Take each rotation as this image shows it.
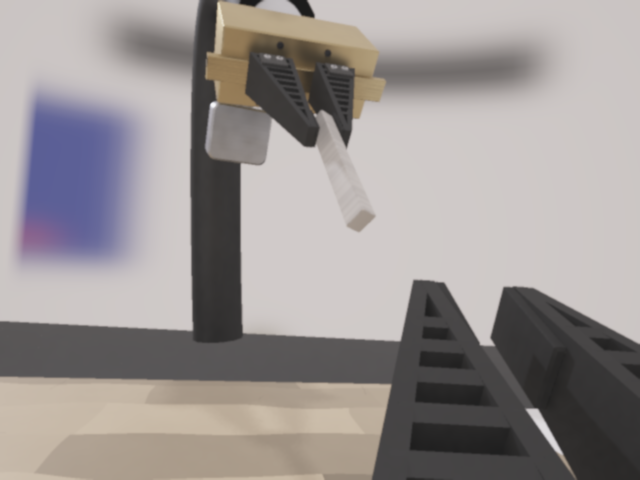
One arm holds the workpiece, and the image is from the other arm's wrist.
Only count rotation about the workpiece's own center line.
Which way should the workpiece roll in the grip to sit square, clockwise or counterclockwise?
Counterclockwise
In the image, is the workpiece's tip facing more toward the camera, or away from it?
Toward
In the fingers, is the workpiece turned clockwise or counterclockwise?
Clockwise
